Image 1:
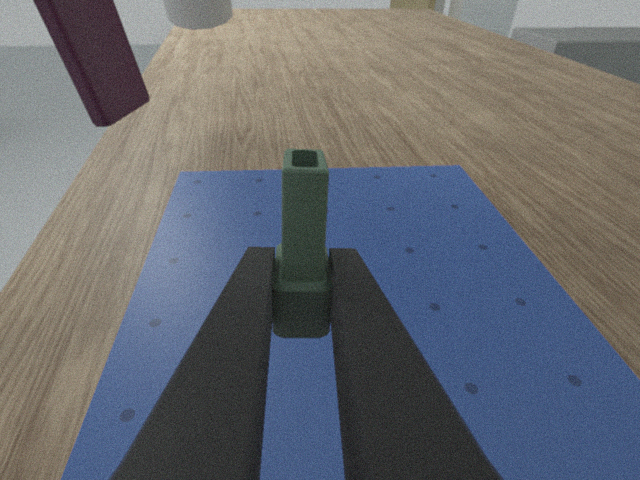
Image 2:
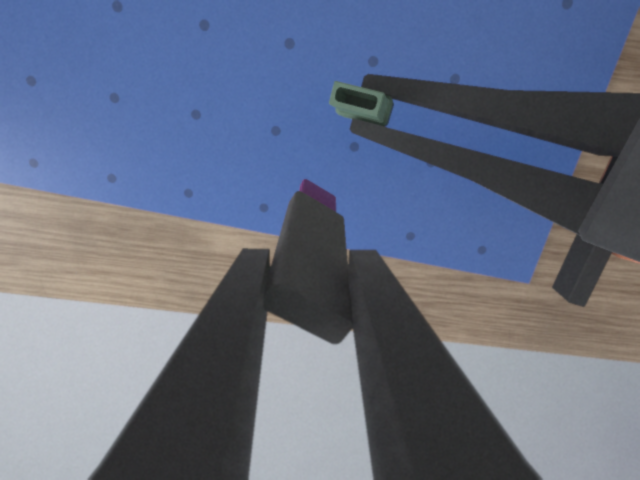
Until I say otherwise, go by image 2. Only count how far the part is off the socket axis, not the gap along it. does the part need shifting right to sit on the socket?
yes
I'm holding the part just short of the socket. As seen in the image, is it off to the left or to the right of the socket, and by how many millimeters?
To the left, 10 mm
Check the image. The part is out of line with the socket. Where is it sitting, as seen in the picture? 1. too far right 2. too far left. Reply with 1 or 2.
2
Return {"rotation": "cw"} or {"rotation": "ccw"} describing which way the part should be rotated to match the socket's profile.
{"rotation": "ccw"}
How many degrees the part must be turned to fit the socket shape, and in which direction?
18° counterclockwise
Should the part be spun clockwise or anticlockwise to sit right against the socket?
anticlockwise
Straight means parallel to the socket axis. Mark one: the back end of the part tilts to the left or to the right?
right
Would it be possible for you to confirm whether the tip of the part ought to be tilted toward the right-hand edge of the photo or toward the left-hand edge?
It ought to be tilted toward the right-hand edge.
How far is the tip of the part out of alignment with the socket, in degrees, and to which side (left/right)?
11 degrees, left
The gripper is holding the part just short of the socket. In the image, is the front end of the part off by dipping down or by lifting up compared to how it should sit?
up
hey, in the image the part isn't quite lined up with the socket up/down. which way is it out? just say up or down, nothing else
down
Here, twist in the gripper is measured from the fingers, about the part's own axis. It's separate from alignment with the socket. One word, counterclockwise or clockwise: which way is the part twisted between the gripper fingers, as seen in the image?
clockwise
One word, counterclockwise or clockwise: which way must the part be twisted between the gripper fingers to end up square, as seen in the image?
counterclockwise
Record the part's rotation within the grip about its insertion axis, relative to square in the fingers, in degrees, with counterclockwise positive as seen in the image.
-30°
